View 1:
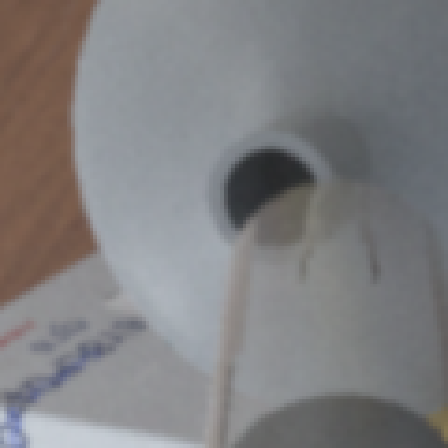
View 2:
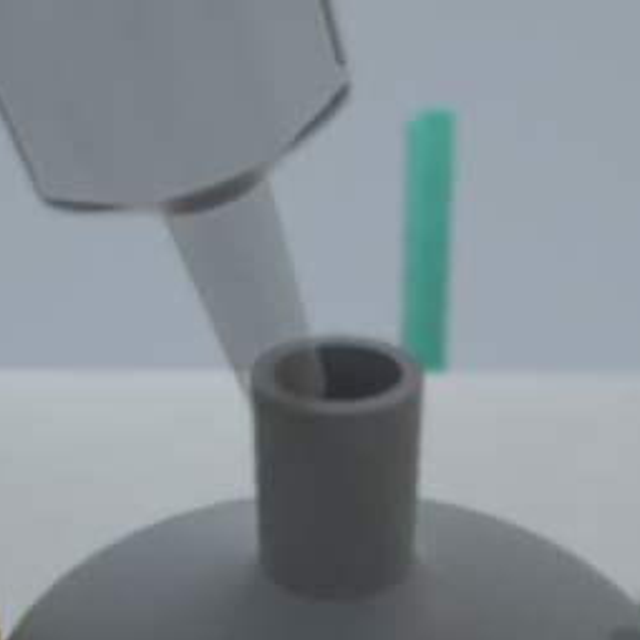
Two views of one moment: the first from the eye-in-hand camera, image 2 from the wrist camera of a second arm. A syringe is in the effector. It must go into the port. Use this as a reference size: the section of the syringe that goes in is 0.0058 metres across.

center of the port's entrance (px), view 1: (272, 199)
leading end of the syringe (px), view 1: (338, 205)
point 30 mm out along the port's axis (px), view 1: (156, 282)
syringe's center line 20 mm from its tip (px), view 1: (339, 313)
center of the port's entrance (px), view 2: (337, 371)
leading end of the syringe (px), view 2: (287, 395)
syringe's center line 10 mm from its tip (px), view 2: (230, 239)
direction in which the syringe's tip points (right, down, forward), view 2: [0.27, 0.71, 0.65]
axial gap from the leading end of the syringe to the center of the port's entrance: 0.8 mm
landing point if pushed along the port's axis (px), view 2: (287, 407)
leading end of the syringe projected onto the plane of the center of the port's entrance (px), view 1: (340, 203)
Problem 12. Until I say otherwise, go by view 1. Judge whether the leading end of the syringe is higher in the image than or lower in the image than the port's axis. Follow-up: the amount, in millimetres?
0.2 mm lower
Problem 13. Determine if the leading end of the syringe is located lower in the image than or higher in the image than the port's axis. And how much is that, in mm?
0.2 mm lower
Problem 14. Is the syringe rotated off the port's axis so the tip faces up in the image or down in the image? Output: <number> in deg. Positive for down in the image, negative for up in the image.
-11
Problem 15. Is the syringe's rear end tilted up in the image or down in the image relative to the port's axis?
down
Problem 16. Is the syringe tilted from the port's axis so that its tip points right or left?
left
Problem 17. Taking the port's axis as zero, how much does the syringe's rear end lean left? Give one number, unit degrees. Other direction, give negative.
-13
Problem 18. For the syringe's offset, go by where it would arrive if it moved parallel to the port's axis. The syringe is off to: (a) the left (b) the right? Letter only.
b
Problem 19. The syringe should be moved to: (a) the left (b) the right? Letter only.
a
